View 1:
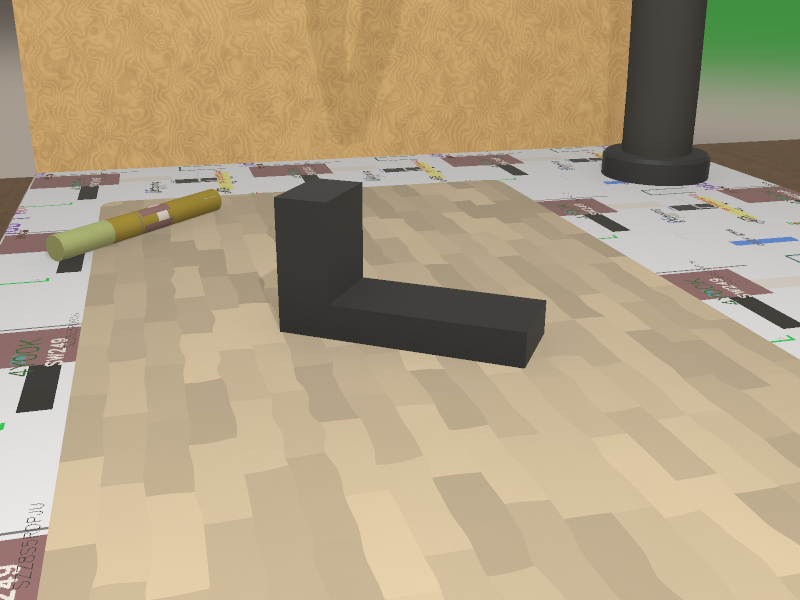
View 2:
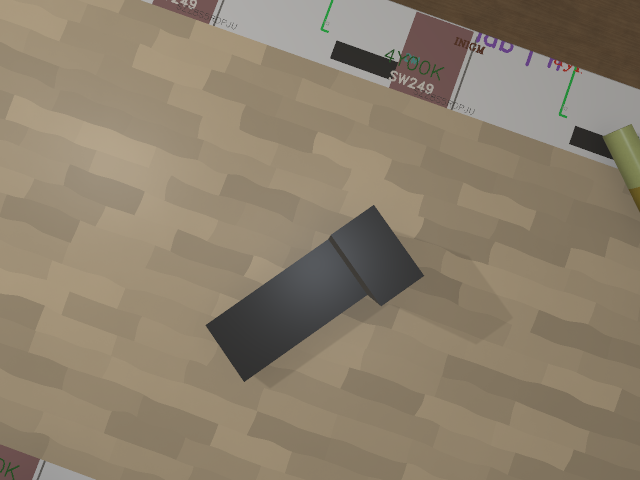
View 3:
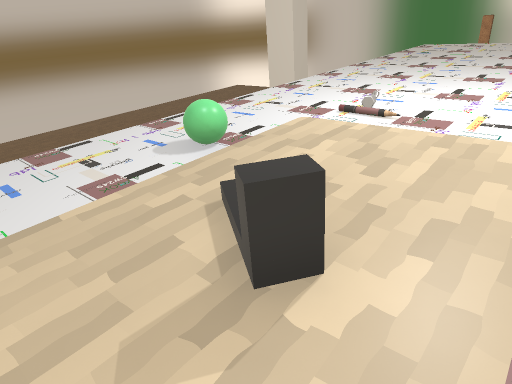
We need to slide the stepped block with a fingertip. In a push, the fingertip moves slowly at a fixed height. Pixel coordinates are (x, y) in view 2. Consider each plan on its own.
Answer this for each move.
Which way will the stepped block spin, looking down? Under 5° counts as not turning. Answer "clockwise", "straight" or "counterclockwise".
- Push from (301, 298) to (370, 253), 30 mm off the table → straight
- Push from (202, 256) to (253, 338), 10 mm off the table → counterclockwise
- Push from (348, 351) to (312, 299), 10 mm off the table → clockwise
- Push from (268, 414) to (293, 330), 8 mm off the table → clockwise
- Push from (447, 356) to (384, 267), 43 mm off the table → counterclockwise
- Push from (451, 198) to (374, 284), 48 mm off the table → clockwise
